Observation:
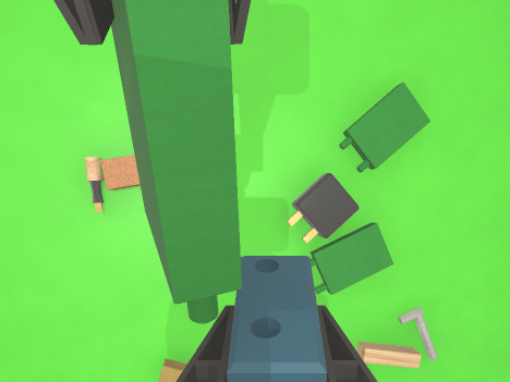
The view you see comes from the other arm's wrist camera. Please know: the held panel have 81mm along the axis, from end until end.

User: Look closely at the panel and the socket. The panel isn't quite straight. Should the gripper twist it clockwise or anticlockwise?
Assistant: clockwise
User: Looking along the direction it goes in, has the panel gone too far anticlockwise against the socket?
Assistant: Yes
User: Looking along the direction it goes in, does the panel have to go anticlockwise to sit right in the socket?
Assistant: No
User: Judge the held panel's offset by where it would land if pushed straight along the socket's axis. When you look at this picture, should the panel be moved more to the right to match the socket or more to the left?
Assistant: right
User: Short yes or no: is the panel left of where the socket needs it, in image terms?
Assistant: Yes
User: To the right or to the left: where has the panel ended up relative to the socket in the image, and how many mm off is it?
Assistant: To the left, 20 mm
